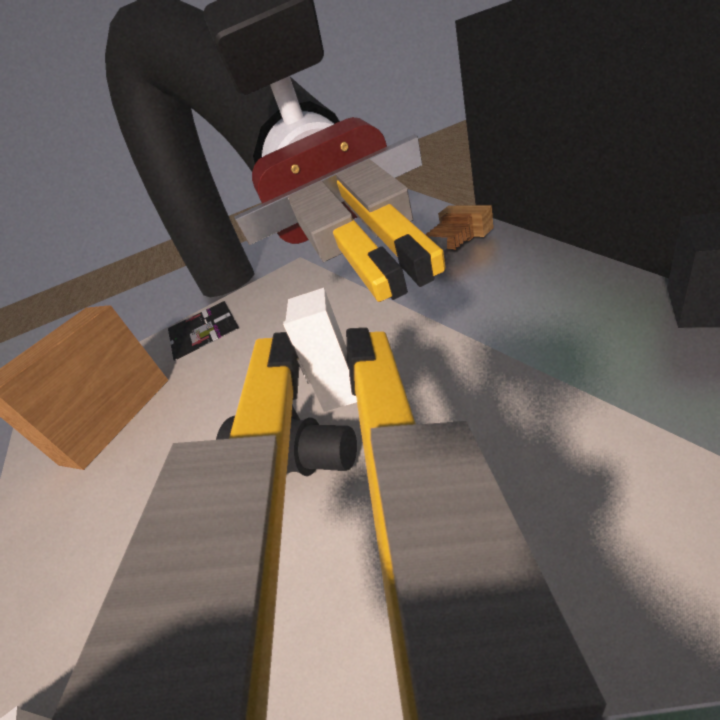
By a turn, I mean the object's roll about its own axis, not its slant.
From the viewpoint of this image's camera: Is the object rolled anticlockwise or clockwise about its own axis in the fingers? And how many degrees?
anticlockwise, 16°
